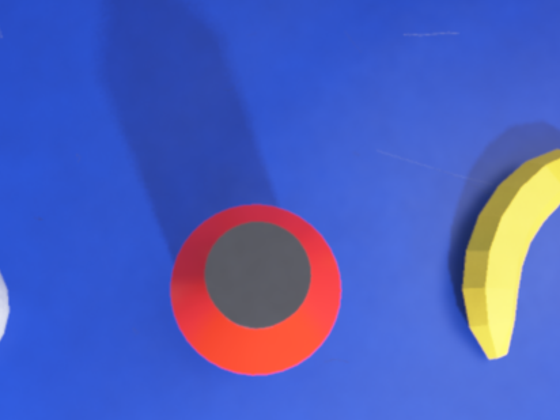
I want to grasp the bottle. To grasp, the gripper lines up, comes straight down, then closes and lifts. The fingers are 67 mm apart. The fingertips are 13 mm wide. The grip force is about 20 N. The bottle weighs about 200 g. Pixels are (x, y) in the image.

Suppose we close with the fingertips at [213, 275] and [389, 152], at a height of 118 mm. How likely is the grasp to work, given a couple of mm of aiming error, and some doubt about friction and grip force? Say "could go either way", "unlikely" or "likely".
unlikely
